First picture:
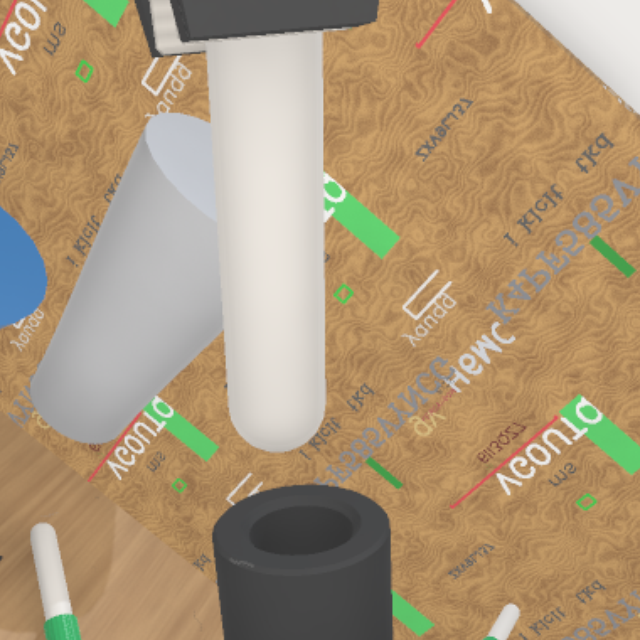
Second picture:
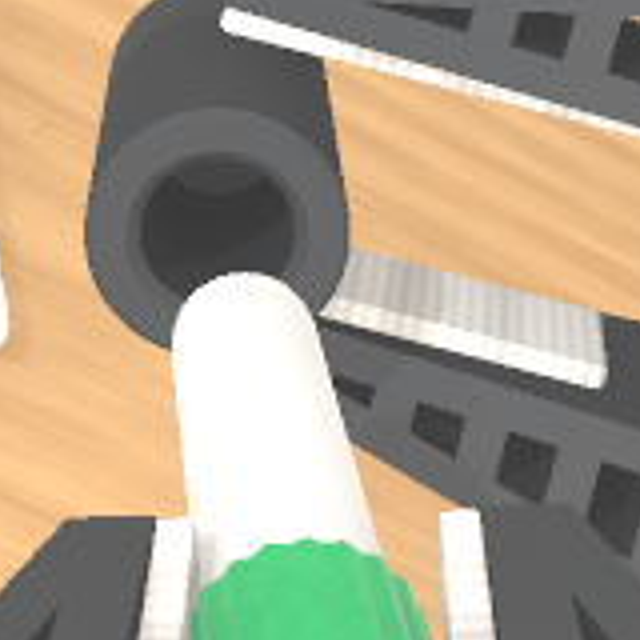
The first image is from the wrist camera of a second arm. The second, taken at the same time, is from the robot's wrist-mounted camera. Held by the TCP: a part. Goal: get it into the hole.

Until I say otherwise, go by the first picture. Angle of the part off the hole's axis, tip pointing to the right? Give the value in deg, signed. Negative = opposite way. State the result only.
-2
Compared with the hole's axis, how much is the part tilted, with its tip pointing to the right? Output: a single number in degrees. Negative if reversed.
-2
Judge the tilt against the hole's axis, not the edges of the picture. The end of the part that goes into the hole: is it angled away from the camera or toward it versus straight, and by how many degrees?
Away from the camera, 3°
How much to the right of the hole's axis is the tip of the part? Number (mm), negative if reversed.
-1.5
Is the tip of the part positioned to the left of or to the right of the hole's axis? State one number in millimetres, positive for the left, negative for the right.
+1.5
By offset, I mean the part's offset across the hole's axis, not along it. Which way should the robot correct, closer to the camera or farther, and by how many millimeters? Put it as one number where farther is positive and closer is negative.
+1.6 mm
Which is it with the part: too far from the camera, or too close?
Too close to the camera, 1.6 mm.
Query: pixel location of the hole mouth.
(300, 523)
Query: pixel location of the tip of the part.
(278, 445)
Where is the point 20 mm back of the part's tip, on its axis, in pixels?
(270, 222)
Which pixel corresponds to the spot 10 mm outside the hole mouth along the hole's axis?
(293, 426)
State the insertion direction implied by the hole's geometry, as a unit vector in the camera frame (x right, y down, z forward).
[0.06, 0.91, 0.40]
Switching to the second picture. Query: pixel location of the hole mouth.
(217, 237)
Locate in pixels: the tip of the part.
(239, 320)
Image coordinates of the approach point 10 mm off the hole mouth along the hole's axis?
(217, 300)
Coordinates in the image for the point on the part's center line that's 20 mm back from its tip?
(268, 469)
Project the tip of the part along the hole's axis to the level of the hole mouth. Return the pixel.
(238, 263)
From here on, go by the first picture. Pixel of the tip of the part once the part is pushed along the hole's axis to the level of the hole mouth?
(285, 532)
